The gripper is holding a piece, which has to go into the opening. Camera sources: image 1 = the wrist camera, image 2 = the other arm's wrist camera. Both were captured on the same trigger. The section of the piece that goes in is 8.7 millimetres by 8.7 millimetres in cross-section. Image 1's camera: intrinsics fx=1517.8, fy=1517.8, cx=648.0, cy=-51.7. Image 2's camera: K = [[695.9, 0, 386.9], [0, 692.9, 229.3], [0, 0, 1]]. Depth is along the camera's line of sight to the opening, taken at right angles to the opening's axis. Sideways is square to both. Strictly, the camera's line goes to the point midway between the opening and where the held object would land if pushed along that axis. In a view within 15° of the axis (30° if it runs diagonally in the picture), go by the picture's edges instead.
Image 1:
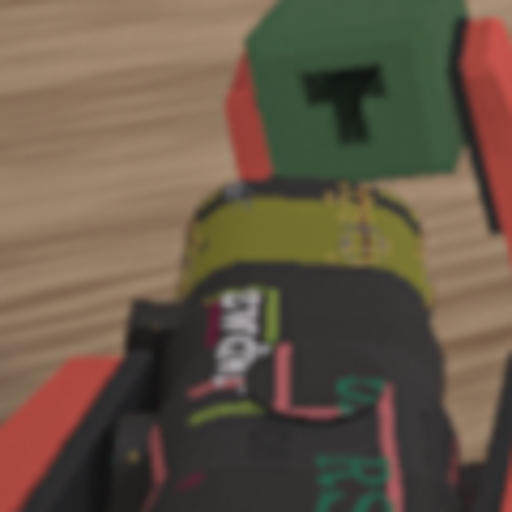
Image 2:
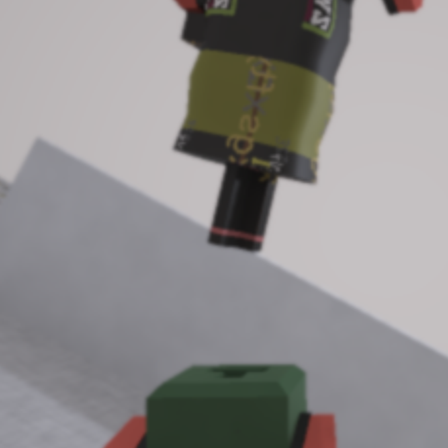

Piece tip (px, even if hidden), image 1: [304, 212]
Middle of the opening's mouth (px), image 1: [347, 107]
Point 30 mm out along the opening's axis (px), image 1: [283, 216]
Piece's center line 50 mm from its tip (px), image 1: [302, 473]
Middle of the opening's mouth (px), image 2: [235, 371]
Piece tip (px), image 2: [226, 246]
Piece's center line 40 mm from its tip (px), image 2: [279, 22]
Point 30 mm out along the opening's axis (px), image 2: [233, 203]
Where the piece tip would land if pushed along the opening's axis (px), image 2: [228, 375]
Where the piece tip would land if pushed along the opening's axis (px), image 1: [349, 132]
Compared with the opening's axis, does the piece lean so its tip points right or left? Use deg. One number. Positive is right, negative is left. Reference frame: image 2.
-14
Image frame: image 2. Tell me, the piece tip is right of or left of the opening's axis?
Left
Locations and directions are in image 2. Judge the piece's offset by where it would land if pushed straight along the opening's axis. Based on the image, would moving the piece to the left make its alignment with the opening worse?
Yes
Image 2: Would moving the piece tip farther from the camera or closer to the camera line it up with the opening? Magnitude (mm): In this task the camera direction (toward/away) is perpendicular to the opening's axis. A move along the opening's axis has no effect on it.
Farther, 3.1 mm
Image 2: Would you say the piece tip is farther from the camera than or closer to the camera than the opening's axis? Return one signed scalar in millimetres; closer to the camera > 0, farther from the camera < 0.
3.1
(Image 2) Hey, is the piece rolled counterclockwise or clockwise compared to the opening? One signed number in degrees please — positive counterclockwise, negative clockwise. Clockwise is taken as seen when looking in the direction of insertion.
-17
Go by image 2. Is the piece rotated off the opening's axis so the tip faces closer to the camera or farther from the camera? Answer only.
Farther
